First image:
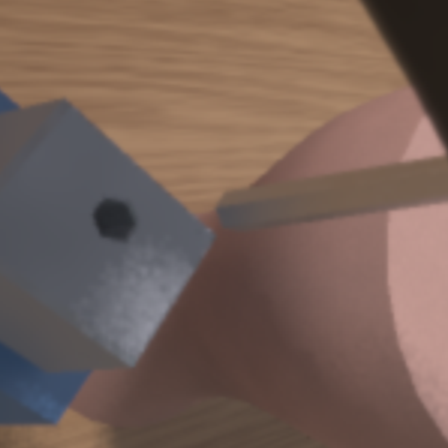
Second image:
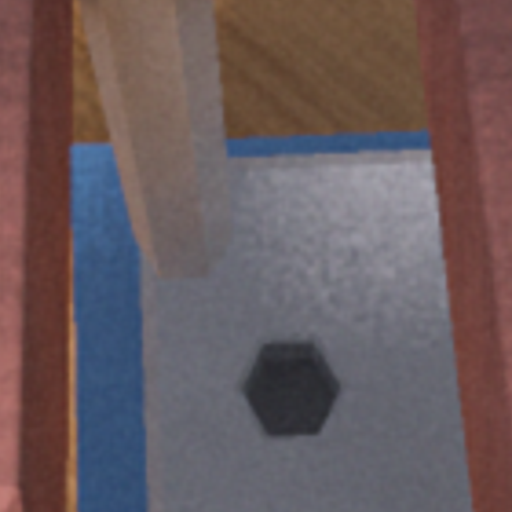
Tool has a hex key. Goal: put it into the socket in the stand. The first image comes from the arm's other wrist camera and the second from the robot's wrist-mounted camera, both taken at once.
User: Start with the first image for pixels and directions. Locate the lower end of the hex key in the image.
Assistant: [231, 212]
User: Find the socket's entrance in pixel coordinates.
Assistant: [115, 219]
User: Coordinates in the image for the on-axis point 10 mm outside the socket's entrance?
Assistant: [168, 210]
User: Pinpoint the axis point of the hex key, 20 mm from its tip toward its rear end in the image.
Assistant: [344, 194]
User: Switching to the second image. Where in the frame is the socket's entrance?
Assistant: [291, 387]
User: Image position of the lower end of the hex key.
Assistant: [183, 234]
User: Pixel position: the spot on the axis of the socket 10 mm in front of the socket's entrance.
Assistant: [291, 360]
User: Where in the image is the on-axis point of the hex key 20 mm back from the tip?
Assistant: [170, 154]
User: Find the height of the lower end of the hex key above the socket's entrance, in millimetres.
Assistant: 11
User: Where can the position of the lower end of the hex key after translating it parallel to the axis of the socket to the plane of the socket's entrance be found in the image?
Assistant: [189, 270]
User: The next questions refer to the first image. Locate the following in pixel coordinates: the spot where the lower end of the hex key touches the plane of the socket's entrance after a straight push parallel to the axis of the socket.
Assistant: [177, 220]
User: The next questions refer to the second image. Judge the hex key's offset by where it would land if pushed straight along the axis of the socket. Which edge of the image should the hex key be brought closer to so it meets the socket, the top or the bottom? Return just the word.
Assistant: bottom
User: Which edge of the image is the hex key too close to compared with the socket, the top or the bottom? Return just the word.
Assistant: top
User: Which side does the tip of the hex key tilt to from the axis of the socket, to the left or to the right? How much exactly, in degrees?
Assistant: 0°
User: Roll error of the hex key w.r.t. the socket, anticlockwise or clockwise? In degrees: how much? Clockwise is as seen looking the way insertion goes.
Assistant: 0°
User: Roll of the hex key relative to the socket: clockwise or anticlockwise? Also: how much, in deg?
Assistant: 0°
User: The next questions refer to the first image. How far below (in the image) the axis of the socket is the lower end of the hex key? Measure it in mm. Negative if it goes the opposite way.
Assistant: +1
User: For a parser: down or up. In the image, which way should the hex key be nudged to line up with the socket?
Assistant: up
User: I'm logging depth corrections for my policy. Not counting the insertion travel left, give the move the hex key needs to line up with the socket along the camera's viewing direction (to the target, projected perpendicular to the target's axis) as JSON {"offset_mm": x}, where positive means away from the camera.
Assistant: {"offset_mm": -9}
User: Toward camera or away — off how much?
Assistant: 9 mm away from the camera.
